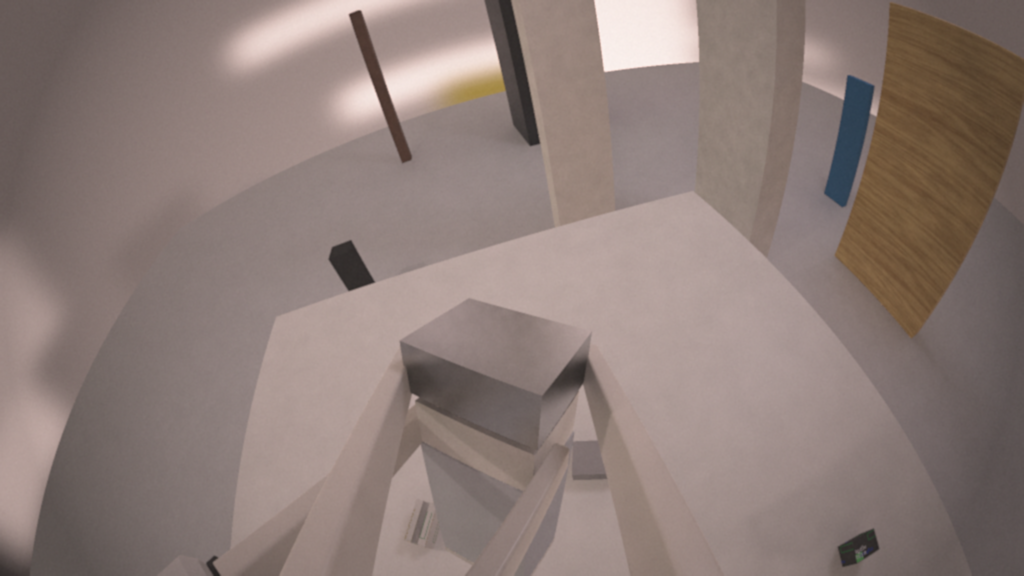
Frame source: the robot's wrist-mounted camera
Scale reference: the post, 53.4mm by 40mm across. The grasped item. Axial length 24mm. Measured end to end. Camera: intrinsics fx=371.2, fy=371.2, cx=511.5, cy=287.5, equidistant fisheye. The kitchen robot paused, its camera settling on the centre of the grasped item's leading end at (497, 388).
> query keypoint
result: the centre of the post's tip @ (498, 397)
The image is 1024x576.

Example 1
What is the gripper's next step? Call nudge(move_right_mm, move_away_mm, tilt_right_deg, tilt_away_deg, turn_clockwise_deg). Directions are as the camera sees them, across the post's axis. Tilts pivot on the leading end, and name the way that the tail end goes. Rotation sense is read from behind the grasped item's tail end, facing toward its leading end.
nudge(0.1, -0.1, 0, 0, 0)
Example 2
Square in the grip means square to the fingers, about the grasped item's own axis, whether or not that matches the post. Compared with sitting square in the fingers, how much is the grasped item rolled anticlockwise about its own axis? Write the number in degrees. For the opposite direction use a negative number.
-32
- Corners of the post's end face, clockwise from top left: (414, 400), (472, 354), (579, 391), (534, 455)
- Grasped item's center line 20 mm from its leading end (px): (497, 345)
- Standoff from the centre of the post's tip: 4.6 mm
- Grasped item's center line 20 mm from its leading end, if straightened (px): (497, 345)
